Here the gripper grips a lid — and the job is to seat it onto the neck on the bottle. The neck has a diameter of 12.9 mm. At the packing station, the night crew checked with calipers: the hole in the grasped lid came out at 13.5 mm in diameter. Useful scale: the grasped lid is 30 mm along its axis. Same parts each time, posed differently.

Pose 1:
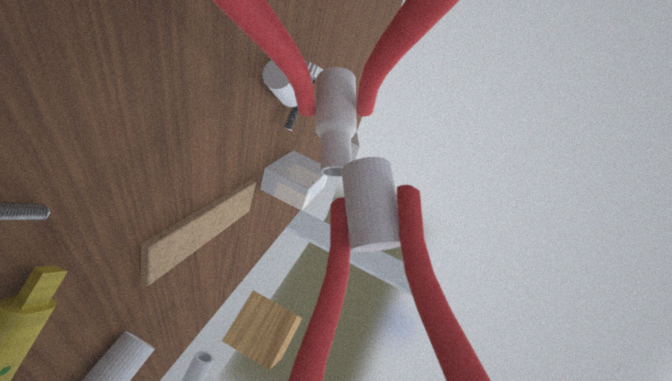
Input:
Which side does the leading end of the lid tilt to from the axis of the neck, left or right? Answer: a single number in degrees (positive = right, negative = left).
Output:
-6

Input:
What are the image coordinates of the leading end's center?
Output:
(365, 168)

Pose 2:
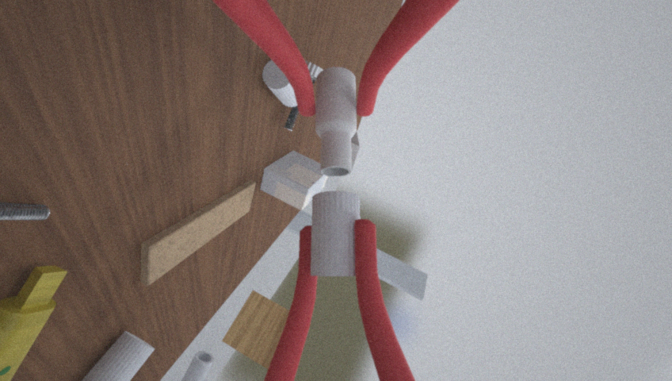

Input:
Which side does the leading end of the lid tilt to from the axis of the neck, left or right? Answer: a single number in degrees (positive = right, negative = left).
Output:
0

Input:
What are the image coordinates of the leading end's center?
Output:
(335, 197)

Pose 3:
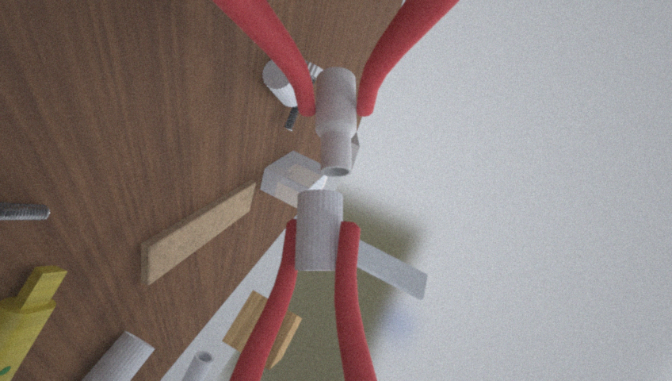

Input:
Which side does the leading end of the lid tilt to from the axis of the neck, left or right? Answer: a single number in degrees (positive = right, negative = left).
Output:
0

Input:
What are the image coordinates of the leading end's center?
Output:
(320, 195)

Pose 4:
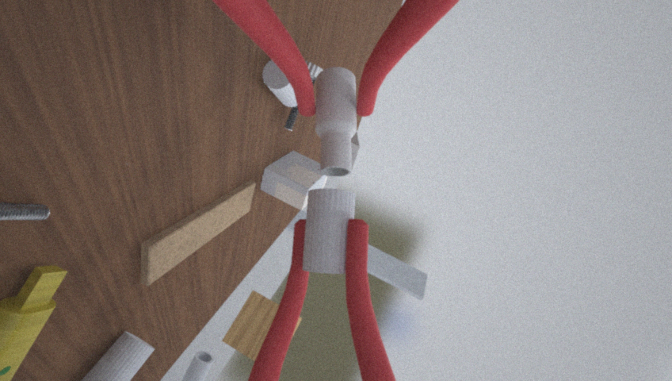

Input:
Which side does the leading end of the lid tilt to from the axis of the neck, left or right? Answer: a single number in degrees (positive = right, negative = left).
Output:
3

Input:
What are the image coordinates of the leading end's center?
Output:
(331, 193)

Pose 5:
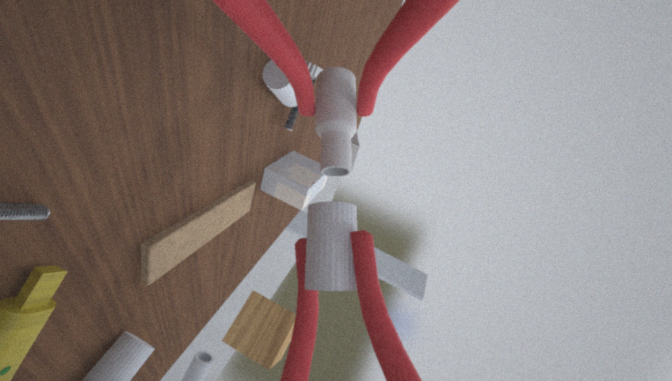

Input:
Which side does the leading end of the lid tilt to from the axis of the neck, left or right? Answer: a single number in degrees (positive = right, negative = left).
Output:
1

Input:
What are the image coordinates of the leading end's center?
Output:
(332, 207)

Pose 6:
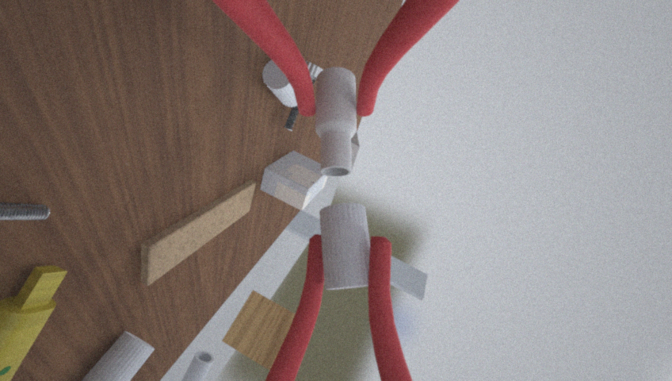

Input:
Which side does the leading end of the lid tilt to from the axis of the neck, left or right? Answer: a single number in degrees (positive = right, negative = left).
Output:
-5

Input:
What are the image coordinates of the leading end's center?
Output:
(342, 210)

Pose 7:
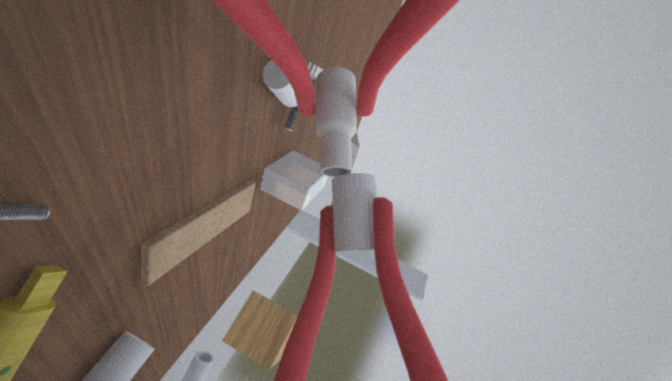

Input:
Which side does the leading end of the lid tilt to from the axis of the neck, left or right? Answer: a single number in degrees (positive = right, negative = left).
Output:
-3

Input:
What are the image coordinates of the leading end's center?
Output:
(353, 179)

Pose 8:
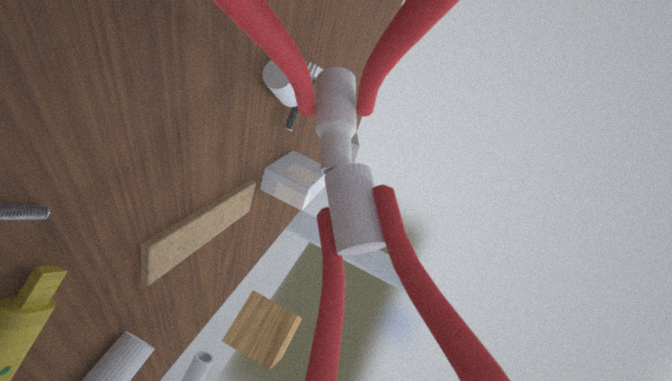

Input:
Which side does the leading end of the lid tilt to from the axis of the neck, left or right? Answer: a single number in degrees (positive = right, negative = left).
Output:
-10

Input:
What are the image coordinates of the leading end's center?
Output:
(347, 174)
